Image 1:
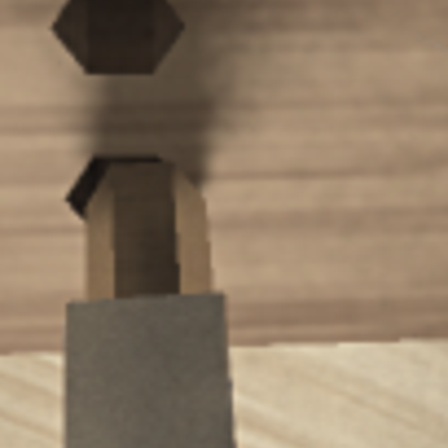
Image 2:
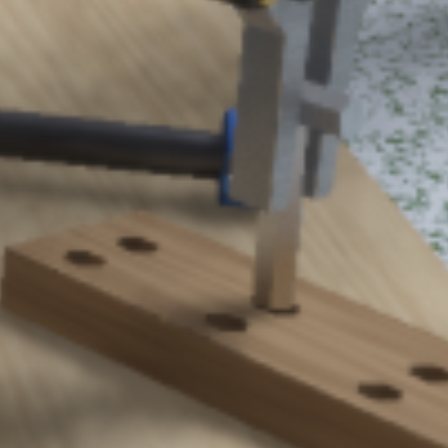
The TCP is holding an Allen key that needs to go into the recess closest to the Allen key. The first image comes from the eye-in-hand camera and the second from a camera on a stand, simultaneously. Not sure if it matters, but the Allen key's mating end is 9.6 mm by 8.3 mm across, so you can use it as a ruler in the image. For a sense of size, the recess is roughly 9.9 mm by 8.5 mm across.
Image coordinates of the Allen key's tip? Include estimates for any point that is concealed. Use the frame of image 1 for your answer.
[145, 199]
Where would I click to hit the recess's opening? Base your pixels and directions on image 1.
[127, 197]
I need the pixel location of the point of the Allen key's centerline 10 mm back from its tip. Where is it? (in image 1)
[149, 284]
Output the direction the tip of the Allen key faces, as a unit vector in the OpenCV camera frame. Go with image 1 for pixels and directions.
[-0.10, -0.73, 0.68]
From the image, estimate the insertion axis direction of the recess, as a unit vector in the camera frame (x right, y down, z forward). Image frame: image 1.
[-0.08, -0.76, 0.65]
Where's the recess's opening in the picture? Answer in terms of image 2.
[278, 306]
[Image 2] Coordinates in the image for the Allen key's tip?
[273, 303]
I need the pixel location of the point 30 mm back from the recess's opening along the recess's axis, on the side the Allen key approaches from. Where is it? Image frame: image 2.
[294, 166]
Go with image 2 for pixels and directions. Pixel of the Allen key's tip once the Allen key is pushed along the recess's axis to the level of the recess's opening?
[272, 304]
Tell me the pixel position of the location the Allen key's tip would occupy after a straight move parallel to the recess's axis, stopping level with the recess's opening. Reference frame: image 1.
[145, 197]
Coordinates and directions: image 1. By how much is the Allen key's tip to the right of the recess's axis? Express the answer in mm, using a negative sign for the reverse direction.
1.4
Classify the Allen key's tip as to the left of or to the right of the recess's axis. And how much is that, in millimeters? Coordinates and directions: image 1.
right, 1.4 mm
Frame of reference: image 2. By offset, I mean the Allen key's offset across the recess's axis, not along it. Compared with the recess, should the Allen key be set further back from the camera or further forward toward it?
Further forward
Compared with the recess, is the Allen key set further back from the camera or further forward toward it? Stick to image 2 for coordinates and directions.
Further back
